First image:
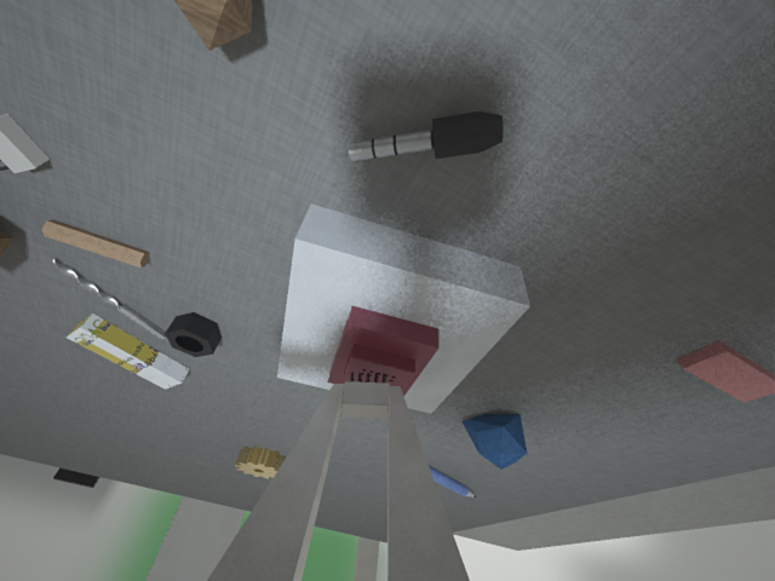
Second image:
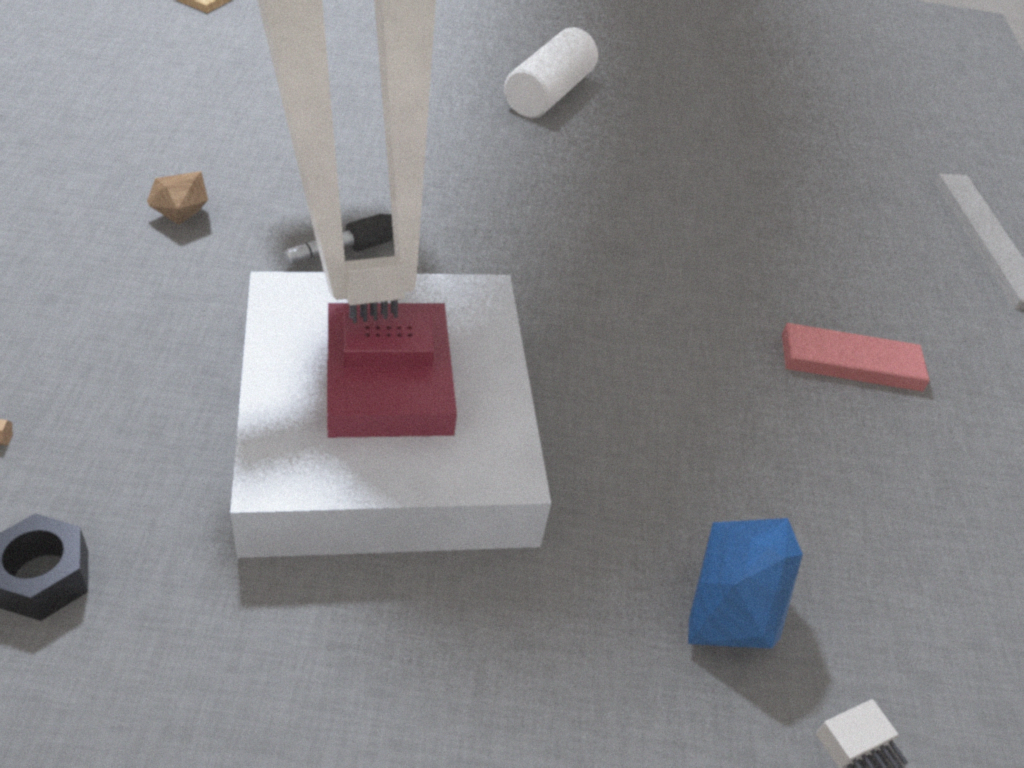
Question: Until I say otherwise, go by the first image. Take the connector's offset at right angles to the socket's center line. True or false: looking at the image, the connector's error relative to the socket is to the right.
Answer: False

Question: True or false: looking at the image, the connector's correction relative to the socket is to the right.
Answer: True

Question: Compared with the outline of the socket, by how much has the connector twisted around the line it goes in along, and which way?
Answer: Anticlockwise, 16°.

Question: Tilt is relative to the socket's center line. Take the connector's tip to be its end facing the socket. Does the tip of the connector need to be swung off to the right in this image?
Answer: Yes.

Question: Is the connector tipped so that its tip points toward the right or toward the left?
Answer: Its tip points toward the left.

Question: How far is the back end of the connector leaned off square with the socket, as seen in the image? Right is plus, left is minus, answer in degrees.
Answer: 3°

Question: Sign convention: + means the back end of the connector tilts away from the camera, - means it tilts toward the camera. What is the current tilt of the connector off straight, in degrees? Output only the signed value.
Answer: -16

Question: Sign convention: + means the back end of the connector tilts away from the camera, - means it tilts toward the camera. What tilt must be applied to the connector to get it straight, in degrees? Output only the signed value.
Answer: +16

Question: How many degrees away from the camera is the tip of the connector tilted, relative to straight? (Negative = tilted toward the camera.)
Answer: 16°

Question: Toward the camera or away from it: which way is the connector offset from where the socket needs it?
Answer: Toward

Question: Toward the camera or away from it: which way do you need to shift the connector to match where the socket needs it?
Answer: Away
